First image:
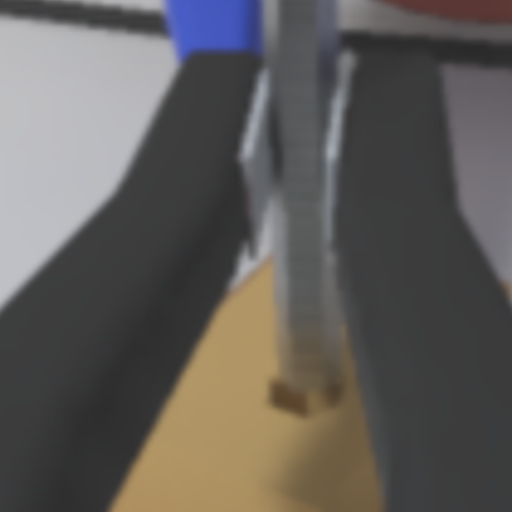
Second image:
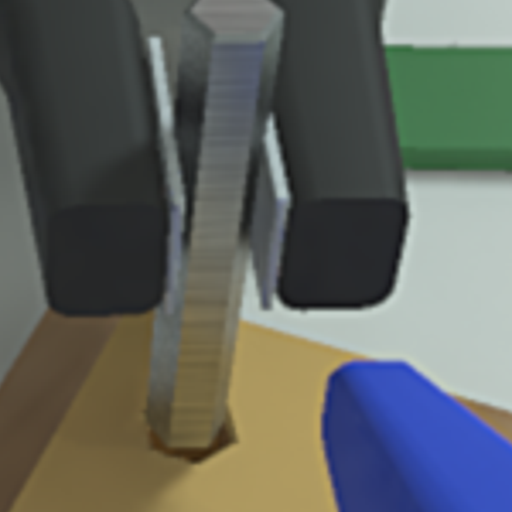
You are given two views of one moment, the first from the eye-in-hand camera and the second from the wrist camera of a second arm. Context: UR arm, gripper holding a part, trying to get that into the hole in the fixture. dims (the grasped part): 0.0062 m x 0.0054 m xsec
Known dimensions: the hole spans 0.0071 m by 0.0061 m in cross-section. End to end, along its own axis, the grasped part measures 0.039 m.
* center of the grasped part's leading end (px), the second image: (184, 423)
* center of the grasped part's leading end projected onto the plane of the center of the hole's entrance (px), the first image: (311, 386)
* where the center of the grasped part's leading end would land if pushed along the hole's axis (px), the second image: (183, 432)

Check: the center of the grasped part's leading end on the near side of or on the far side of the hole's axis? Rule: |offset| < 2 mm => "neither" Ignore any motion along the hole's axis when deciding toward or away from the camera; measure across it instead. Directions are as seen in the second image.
neither

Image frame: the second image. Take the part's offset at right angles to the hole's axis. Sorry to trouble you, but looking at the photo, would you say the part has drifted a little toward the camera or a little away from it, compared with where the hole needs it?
toward
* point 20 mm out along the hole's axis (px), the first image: (298, 205)
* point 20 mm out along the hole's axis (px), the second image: (209, 235)
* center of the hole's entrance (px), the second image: (189, 426)
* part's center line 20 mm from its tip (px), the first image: (304, 185)
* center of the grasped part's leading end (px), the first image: (311, 377)
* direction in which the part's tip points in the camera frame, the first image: [-0.02, 0.89, 0.45]

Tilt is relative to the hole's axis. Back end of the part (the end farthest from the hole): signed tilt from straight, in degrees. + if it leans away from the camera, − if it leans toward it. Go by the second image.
-2°

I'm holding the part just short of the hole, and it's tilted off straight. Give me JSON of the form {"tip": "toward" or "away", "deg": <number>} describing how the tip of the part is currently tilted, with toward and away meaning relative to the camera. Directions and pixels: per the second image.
{"tip": "away", "deg": 2}
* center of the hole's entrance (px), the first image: (305, 390)

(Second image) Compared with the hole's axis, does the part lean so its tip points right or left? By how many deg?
left, 1 degree

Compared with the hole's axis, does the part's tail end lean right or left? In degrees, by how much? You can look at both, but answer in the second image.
right, 1 degree
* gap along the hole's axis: 1.1 mm

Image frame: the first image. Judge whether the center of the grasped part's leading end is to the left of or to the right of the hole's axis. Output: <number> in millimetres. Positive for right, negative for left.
0.6
